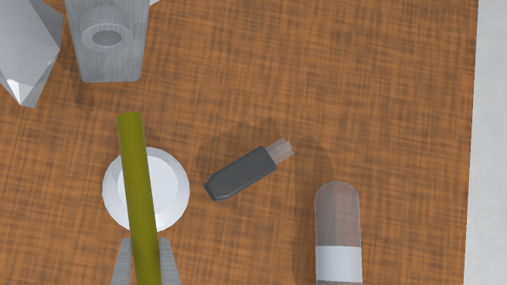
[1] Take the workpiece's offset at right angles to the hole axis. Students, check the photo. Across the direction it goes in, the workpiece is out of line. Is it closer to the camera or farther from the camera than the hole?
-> Closer
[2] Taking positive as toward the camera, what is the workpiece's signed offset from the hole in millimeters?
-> +5 mm
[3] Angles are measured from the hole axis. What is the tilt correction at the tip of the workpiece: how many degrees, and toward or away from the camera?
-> 2° away from the camera
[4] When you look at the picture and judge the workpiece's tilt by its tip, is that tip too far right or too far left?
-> The tip is too far left.
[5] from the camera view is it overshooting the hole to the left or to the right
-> to the right
